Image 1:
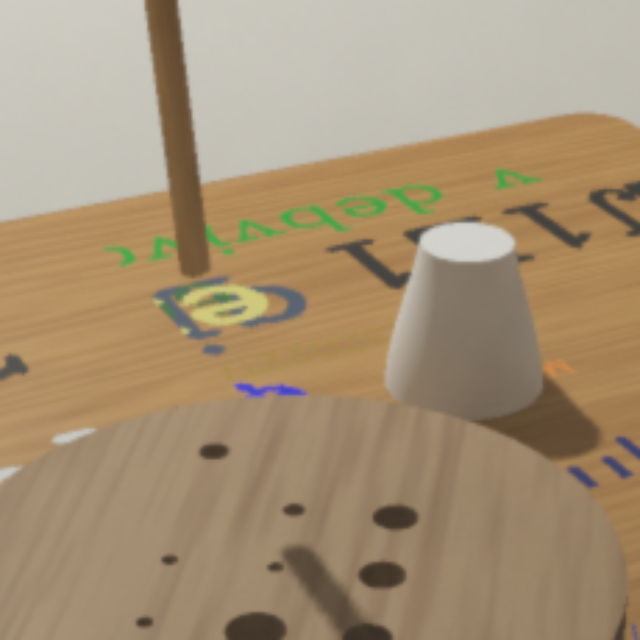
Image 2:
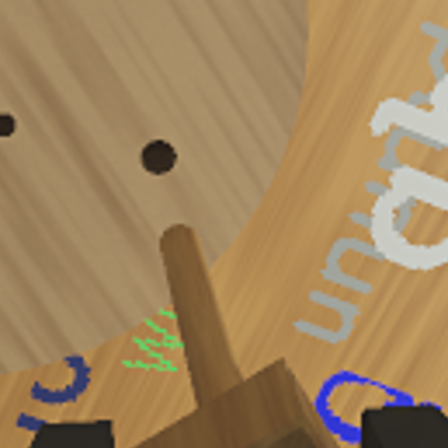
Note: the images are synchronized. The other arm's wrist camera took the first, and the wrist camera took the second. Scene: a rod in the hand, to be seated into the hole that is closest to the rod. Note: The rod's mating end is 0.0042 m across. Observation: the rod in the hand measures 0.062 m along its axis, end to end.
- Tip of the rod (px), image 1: (195, 270)
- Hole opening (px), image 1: (214, 451)
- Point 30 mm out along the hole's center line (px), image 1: (207, 262)
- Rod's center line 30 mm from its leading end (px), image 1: (169, 70)
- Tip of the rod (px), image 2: (179, 242)
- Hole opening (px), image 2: (158, 157)
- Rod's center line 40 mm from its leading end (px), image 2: (224, 410)
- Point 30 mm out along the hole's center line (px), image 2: (179, 265)
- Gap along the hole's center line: 30 mm
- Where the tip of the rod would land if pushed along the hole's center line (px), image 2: (158, 139)
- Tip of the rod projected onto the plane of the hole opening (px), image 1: (203, 458)

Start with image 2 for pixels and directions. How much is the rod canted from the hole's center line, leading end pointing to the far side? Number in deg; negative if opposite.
6.0

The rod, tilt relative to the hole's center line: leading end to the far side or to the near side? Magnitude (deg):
Far side, 6.0°

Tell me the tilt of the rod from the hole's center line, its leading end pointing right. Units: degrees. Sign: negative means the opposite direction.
-1.2

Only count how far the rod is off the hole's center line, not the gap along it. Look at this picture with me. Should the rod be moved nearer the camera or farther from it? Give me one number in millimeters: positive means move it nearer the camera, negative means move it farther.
-2 mm

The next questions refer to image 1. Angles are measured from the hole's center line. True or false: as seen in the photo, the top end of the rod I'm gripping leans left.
True

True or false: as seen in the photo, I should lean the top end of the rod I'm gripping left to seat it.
False
